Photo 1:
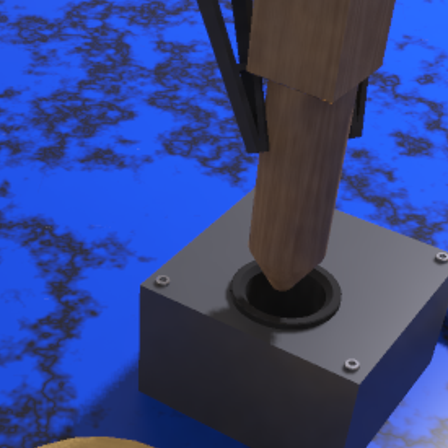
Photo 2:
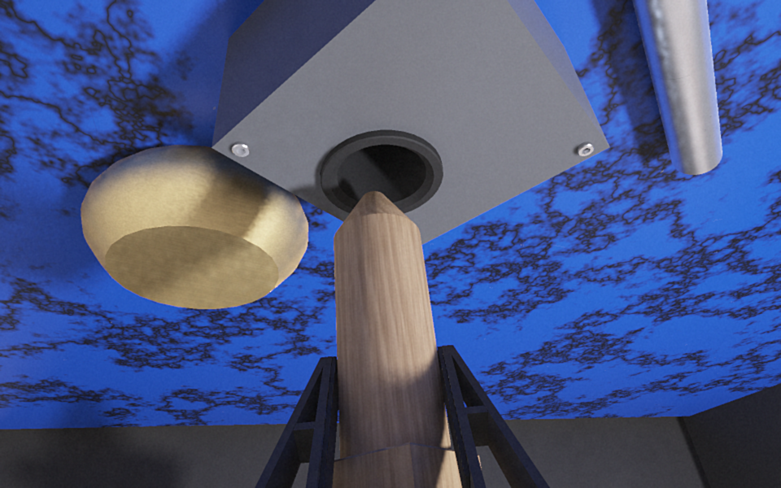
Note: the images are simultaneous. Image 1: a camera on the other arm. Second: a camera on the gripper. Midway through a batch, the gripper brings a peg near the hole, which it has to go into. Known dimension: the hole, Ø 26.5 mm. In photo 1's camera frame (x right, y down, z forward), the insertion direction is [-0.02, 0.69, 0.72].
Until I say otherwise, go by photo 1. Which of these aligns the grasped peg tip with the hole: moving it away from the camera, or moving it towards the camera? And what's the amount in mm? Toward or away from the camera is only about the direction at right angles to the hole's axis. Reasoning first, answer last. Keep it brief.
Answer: Photo 1: tip at [281, 284], hole at [286, 288]
Photo 2: tip at [373, 198], hole at [382, 181]
Let g be the gap along the axis, d the offset away from photo 1's camera, and s the offset to the right in photo 1
s ≈ -1.6 mm
In photo 1 it looks 1.0 mm out along the axis: 0.8 g + 0.6 d = 1.0
In photo 2 it looks 4.5 mm out along the axis: 0.76 g - 0.57 d + 0.3 s = 4.5
Solving: g = 3.9 mm, d = -3.5 mm
Answer: Away, 3.5 mm
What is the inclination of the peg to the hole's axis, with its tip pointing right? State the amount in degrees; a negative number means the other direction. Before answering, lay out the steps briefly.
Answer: Tip at [281, 284]
50 mm back along its center line: [303, 143]
If it were straight, that would be at [302, 142]
The difference has a component of 1.2 px right
At about 3.56 px/mm, that's 1.2 / 3.56 = 0.3 mm
Its tail end leans asin(0.3 / 50) = 0° that way
Answer: 0
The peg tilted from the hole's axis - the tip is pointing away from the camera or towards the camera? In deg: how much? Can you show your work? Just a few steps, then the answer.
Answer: Tip at [281, 284]
50 mm back along its center line: [303, 143]
If it were straight, that would be at [302, 142]
The difference has a component of 0.9 px towards the camera
At about 1.79 px/mm, that's 0.9 / 1.79 = 0.5 mm
Its tail end leans asin(0.5 / 50) = 1° that way, so its tip points away from the camera
Answer: Away, 1°
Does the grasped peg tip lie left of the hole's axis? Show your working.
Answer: Tip at [281, 284], hole at [286, 288]
Gap along the axis ≈ 3.9 mm
Pushed straight in, it lands at [280, 294]
Its miss has a component of 5.1 px left
Scale that way ≈ 3.1 px/mm
Offset = 5.1 / 3.1 = 1.6 mm
Answer: Yes
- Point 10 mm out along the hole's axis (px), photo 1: [290, 263]
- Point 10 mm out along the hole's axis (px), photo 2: [385, 208]
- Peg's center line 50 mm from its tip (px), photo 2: [387, 362]
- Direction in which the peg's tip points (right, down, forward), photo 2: [-0.08, -0.84, 0.53]
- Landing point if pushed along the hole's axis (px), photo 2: [372, 188]
